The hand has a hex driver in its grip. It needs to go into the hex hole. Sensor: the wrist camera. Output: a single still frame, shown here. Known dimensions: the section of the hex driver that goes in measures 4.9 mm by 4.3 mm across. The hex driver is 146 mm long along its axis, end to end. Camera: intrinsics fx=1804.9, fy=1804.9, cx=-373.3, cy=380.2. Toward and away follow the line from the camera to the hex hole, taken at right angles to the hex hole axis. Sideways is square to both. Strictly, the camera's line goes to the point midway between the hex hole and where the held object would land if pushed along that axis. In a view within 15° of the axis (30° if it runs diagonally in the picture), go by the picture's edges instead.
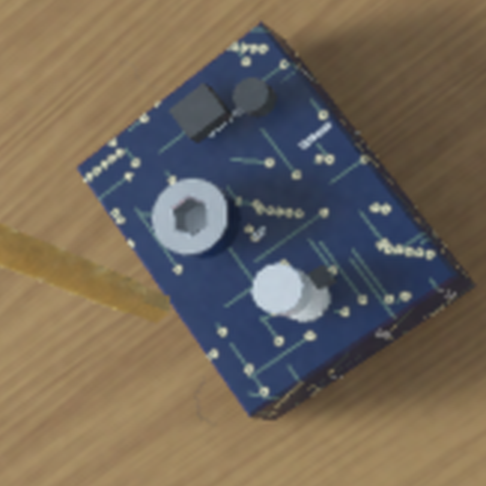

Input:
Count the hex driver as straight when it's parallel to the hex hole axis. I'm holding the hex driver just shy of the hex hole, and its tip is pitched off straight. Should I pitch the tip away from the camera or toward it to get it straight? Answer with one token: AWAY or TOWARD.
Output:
AWAY

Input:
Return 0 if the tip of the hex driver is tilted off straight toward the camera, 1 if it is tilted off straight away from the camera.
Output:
0

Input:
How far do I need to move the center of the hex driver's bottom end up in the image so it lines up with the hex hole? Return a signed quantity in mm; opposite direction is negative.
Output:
14.2

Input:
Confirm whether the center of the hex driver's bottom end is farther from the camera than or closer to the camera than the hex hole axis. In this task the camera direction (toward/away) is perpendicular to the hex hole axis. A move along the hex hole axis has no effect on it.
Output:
Closer

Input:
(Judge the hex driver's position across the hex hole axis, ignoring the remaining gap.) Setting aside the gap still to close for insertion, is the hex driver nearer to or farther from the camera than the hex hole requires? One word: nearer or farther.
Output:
nearer

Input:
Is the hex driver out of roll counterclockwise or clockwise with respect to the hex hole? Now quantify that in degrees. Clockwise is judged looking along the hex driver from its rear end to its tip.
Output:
1° counterclockwise

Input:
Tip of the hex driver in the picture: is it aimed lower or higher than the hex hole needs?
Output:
lower

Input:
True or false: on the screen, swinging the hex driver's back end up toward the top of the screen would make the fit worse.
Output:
True

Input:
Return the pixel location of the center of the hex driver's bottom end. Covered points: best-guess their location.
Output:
(156, 307)

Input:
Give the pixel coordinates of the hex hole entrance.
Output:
(189, 216)

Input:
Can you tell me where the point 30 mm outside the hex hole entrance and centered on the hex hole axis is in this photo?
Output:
(121, 188)

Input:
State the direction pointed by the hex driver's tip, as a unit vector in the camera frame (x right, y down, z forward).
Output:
[0.63, 0.13, 0.77]

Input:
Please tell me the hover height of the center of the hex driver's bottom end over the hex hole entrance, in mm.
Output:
15.4

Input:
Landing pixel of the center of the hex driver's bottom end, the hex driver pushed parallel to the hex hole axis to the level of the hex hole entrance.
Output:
(189, 316)
